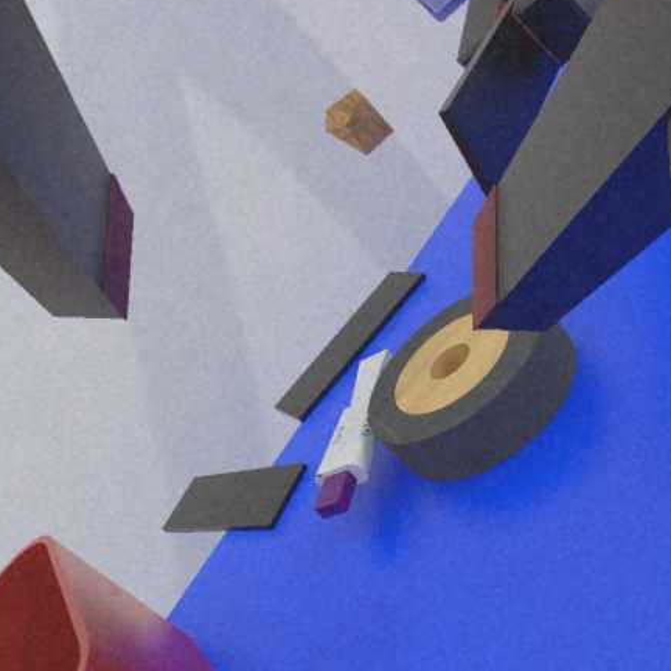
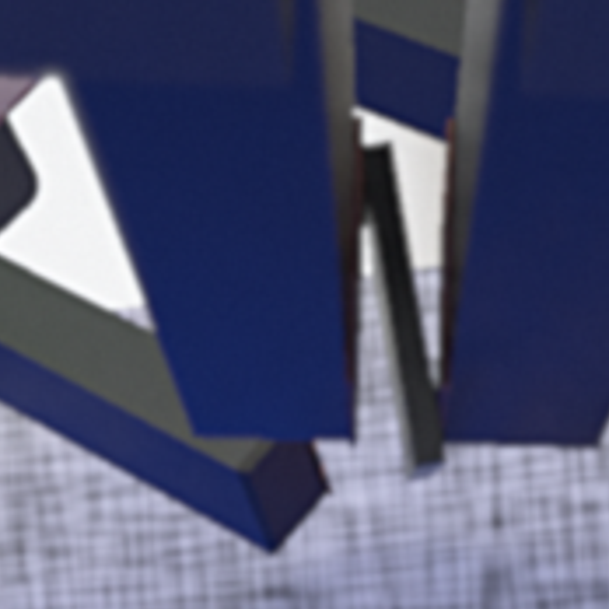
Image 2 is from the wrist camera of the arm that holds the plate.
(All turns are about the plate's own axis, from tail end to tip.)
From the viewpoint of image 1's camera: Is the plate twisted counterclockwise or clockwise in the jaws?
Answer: Clockwise
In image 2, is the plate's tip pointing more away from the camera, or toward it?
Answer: Away
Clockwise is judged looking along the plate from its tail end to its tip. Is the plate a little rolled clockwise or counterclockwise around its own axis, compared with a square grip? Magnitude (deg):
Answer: Counterclockwise, 12°
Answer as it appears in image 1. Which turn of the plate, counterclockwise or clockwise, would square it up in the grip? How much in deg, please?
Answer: Counterclockwise, 12°
